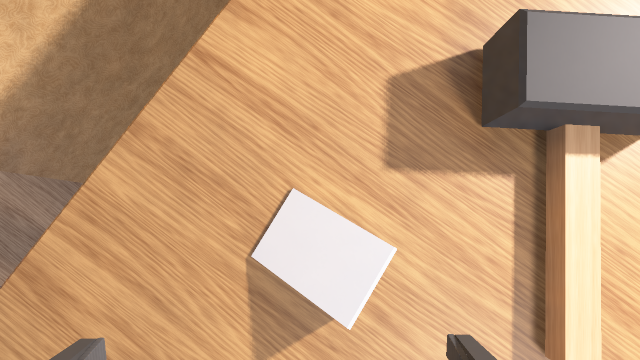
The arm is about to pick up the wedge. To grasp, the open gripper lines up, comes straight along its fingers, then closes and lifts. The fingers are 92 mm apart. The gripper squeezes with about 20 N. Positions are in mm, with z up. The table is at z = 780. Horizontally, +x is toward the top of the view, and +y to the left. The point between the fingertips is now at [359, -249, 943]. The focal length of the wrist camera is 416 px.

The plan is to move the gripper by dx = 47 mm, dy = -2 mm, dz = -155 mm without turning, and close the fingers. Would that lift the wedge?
No.

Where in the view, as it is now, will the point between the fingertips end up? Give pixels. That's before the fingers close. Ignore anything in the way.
[301, 197]

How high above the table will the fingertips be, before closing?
8 mm

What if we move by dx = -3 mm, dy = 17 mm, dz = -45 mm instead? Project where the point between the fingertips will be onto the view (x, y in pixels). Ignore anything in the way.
[242, 317]

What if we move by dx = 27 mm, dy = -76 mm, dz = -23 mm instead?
[512, 241]

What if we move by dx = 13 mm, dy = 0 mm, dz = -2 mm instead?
[278, 295]

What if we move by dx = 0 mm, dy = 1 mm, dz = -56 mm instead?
[287, 303]

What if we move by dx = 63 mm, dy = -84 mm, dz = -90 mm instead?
[461, 160]

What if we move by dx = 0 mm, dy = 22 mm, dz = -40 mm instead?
[226, 312]
